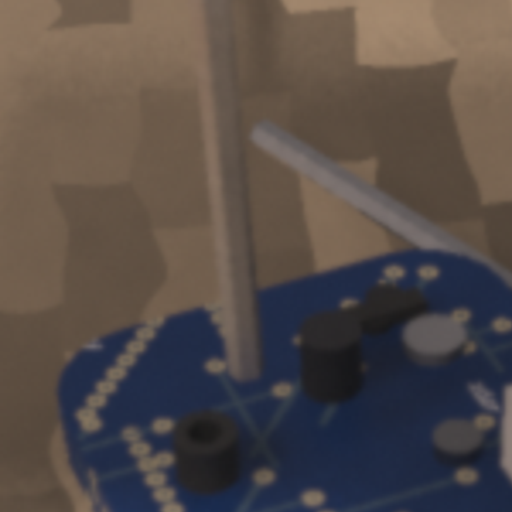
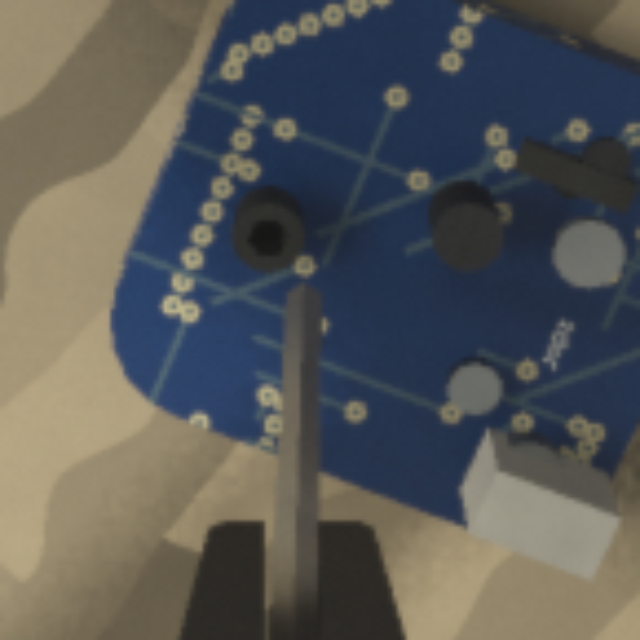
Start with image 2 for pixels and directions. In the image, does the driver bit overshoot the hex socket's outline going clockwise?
No.
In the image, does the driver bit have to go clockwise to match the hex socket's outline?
Yes.
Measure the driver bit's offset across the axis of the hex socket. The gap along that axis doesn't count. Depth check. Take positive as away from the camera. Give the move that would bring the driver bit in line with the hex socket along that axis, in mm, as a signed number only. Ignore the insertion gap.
-3.0
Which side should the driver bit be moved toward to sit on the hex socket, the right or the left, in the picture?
left
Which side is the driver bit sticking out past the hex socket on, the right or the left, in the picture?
right
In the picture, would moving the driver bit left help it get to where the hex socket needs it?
Yes
